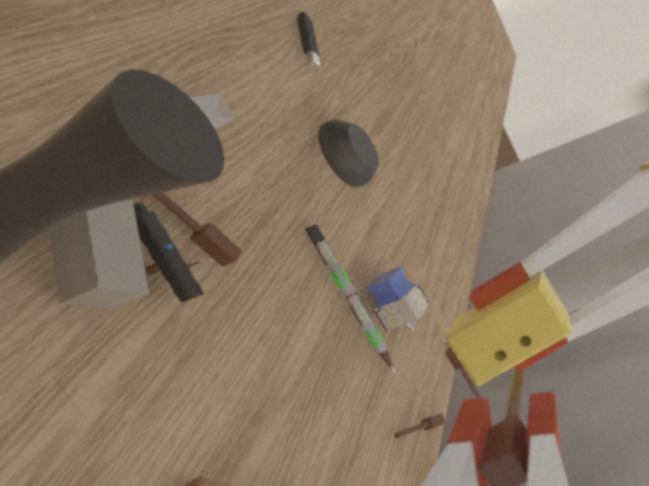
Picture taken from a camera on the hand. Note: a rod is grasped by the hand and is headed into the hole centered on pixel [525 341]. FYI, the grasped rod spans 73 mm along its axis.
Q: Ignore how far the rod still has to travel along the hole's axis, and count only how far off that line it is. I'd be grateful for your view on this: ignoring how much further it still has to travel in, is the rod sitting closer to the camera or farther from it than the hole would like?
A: farther

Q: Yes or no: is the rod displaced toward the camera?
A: No

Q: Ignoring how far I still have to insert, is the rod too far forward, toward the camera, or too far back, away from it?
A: It's too far back.
